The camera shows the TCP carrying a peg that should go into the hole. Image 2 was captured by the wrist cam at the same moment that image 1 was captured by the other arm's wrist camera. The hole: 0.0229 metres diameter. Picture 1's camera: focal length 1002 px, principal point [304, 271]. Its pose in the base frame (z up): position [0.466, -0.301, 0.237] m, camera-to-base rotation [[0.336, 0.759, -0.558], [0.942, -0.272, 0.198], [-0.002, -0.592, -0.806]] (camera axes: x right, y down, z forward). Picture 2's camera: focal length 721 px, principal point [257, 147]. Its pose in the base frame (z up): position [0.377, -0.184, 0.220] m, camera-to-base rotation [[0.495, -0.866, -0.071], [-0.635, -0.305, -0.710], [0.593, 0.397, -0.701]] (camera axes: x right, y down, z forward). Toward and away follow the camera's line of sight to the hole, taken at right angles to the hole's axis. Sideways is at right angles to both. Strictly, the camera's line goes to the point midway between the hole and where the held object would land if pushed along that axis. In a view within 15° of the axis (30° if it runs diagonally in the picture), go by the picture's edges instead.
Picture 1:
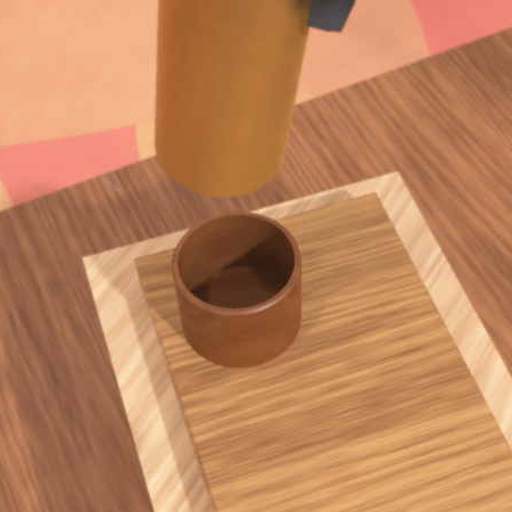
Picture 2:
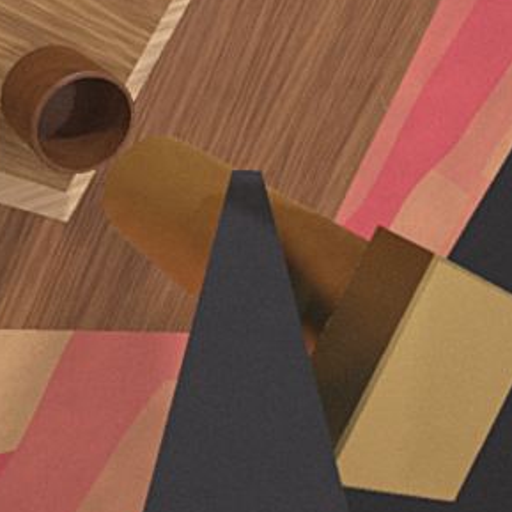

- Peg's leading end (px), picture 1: [220, 144]
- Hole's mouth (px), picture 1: [236, 260]
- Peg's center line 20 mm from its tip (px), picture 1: [229, 60]
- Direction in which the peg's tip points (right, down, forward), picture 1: [-0.14, 0.54, 0.83]
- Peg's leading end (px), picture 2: [156, 189]
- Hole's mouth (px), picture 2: [85, 124]
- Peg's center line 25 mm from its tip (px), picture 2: [223, 236]
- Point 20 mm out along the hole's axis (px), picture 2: [127, 160]
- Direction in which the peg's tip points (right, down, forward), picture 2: [-0.56, -0.27, 0.78]
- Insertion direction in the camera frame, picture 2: [-0.59, -0.40, 0.70]
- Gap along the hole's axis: 31.9 mm
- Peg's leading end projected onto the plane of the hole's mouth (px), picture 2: [86, 128]
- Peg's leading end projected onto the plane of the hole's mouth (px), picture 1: [231, 258]

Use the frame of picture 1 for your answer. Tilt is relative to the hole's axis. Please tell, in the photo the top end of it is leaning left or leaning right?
right

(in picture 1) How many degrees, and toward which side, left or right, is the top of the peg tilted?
8 degrees, right

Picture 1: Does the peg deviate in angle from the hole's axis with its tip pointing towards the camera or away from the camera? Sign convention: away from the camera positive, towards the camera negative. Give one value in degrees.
4

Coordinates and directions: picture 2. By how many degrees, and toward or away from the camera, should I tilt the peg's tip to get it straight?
8 degrees, toward the camera.
